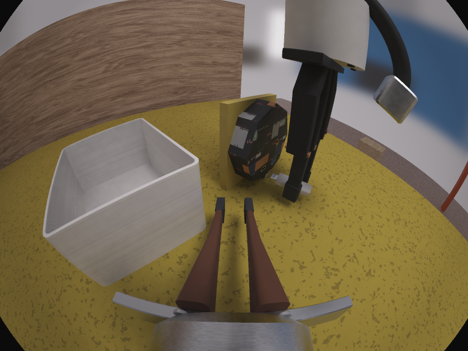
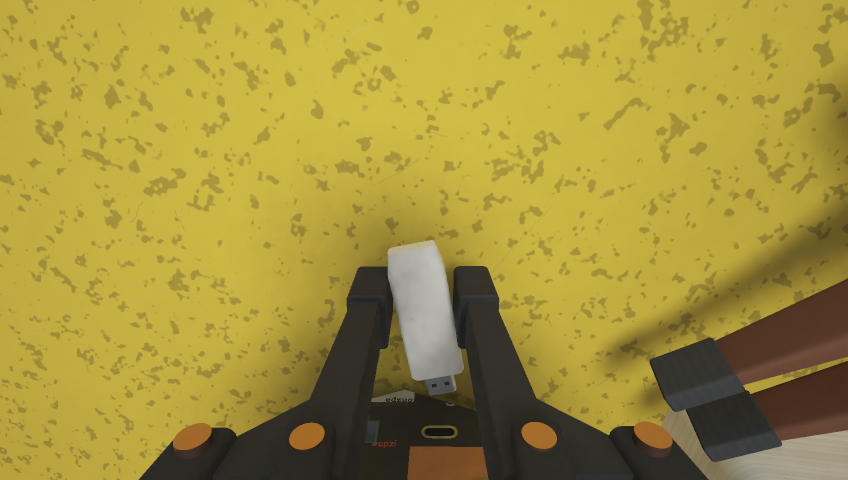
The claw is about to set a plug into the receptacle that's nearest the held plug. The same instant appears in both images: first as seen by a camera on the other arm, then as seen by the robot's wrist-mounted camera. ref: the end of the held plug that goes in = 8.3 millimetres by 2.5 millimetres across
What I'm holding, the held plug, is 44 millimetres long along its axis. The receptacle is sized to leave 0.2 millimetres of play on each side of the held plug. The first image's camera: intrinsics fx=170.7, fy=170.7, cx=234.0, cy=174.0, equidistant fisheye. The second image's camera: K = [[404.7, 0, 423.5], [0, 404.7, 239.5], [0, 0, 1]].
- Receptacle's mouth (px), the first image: [263, 168]
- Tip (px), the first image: [271, 175]
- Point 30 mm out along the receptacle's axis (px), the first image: [288, 179]
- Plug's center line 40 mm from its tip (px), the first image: [306, 189]
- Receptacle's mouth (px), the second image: [439, 432]
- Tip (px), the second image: [442, 391]
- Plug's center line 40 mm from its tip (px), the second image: [414, 261]
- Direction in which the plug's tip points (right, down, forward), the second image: [0.19, 0.94, 0.28]
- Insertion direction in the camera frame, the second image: [0.03, 0.94, 0.33]
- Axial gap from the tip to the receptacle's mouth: 11.2 mm
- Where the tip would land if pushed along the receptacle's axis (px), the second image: [442, 422]
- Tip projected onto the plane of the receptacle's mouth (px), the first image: [262, 171]
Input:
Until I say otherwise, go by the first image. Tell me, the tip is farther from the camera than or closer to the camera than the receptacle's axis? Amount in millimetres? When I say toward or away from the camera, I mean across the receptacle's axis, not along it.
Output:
Farther, 1.3 mm
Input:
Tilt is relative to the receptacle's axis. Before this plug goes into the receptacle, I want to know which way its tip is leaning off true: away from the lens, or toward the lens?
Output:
Toward the lens
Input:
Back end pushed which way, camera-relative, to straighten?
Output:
Toward the camera.
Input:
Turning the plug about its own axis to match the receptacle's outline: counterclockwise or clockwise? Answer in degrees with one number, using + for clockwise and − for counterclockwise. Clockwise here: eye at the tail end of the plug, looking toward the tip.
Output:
2
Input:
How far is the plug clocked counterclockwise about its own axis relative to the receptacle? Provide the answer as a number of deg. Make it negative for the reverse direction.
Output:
2
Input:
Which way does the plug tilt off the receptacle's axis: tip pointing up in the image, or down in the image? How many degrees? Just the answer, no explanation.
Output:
Down, 4°
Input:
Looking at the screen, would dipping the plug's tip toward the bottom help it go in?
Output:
No
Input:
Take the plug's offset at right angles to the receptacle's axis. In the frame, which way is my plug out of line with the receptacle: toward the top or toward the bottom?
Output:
bottom
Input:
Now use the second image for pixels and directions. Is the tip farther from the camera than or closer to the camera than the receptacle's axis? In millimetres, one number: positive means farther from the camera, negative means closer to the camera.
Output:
3.6
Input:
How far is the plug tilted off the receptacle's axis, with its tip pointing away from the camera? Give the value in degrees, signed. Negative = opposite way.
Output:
-3
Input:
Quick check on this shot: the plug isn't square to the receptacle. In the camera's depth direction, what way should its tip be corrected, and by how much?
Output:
Away from the camera, 3°
